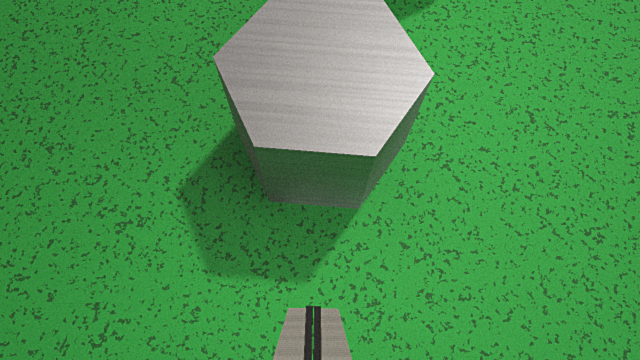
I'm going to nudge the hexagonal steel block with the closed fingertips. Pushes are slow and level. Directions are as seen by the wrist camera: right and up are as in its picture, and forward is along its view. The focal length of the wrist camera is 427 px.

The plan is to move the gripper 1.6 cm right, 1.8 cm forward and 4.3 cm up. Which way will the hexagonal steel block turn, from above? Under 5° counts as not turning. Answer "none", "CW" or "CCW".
CCW
